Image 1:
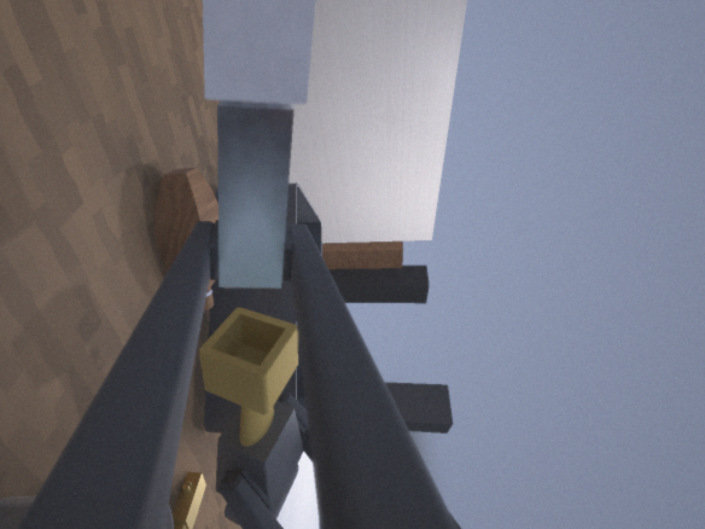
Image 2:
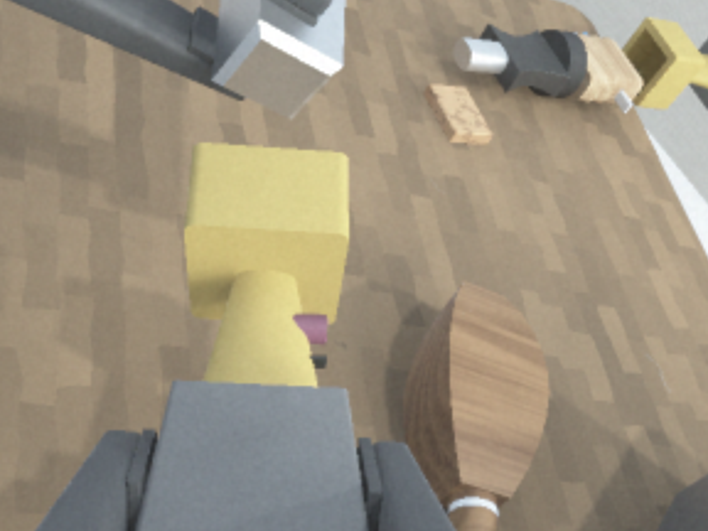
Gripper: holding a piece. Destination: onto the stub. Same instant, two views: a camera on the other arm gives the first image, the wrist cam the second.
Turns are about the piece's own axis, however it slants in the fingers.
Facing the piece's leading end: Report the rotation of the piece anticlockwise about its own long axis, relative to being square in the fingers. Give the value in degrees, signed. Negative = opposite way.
0
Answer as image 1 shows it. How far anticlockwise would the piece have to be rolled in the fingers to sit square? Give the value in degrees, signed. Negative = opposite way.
0
